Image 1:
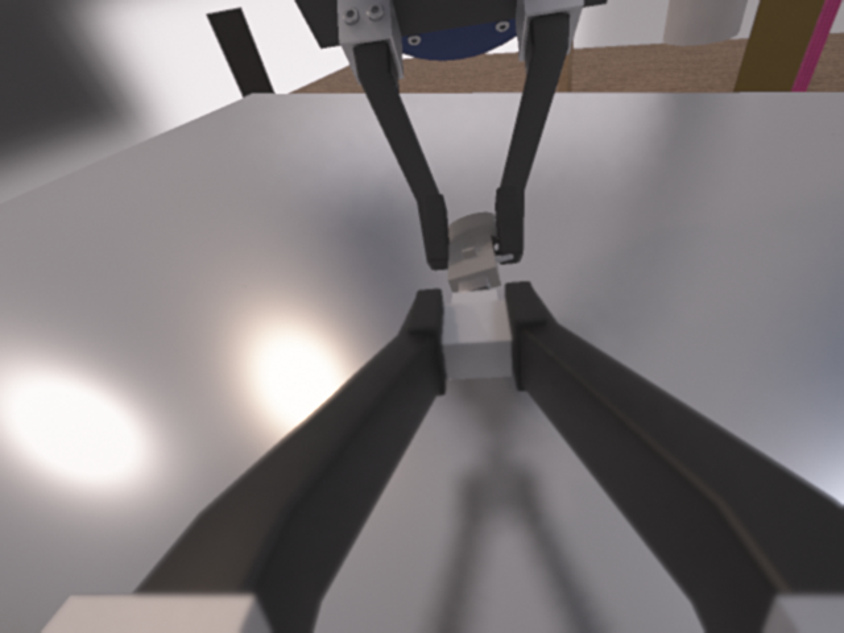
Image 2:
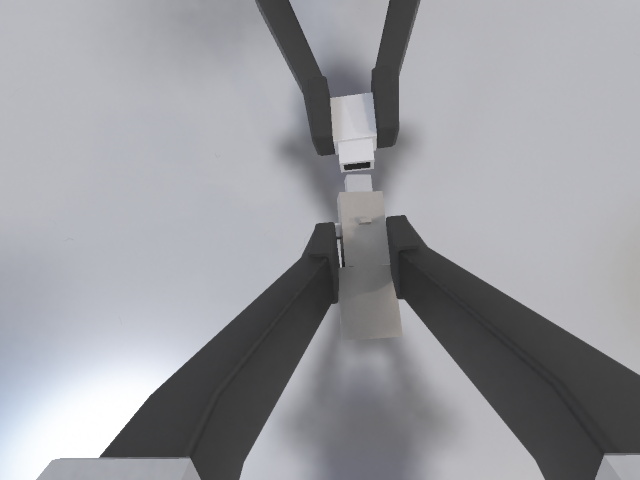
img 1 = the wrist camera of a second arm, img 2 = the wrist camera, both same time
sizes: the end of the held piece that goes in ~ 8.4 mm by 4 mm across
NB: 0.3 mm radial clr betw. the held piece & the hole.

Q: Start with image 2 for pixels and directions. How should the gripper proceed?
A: Turn the held piece 12.6° anticlockwise, as seen from its back end. Then slide it straight in.
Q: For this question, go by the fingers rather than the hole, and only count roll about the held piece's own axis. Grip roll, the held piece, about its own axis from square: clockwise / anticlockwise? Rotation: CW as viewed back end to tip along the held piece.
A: Clockwise
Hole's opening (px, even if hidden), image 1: [475, 302]
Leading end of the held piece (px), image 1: [475, 295]
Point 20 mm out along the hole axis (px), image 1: [473, 268]
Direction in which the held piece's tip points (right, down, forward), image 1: [-0.06, 0.56, -0.83]
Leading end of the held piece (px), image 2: [357, 176]
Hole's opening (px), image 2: [357, 166]
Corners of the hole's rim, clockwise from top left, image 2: [343, 164], [370, 161], [370, 167], [344, 170]
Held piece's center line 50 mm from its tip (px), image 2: [371, 331]
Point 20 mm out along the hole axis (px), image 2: [361, 223]
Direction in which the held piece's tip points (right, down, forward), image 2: [-0.06, -0.97, 0.24]
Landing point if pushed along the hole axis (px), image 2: [356, 166]
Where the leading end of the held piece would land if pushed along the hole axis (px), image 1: [475, 302]
